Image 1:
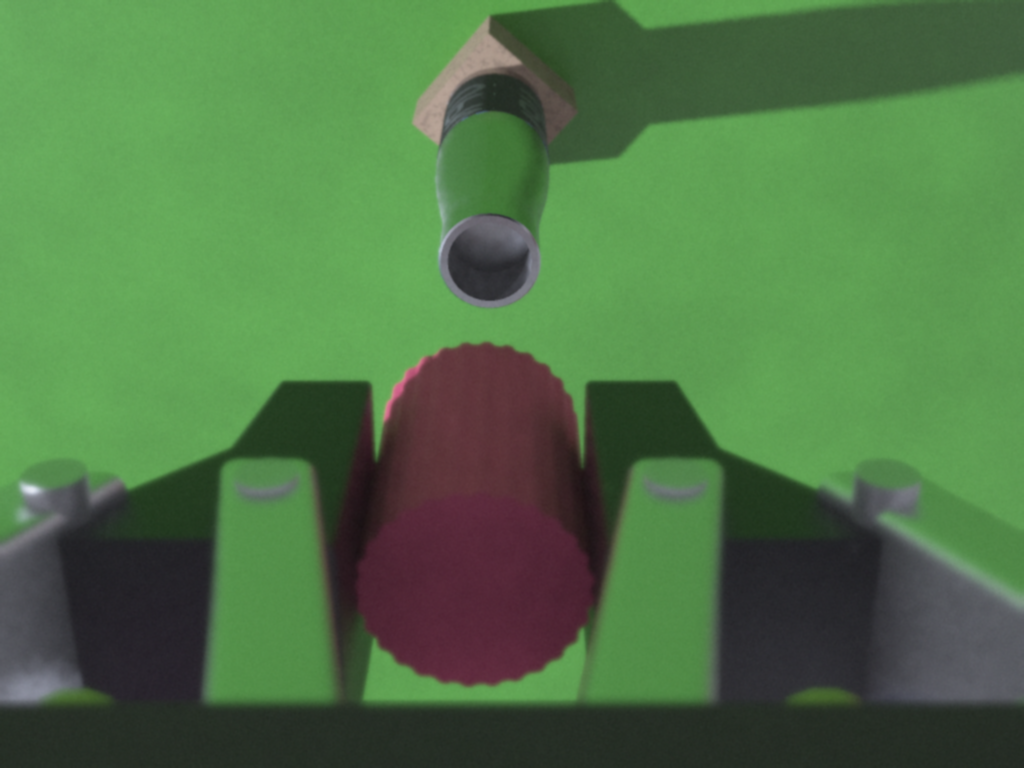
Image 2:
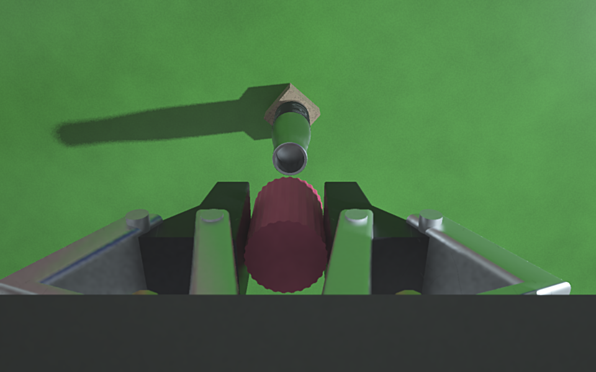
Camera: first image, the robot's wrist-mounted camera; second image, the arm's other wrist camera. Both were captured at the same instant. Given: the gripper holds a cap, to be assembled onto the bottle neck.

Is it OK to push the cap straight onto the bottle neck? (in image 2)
Yes. It's lined up and straight, so push it straight on.
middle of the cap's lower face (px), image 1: (481, 429)
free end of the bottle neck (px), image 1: (489, 262)
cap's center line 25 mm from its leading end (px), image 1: (475, 580)
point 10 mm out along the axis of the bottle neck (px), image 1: (488, 293)
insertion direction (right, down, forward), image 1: [0.00, -0.46, 0.89]
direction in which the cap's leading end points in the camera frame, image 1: [0.00, -0.46, 0.89]
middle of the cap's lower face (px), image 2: (288, 208)
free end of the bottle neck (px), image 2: (289, 159)
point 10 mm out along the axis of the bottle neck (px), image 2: (289, 168)
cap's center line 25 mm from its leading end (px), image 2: (286, 253)
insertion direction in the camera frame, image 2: [0.00, -0.37, 0.93]
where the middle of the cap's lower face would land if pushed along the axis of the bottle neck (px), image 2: (290, 158)
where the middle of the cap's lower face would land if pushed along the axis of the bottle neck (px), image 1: (487, 264)
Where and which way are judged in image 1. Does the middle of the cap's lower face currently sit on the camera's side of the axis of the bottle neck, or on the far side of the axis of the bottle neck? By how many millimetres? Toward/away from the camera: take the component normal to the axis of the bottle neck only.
far side, 0.2 mm
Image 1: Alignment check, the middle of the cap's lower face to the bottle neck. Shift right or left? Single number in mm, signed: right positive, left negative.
0.2
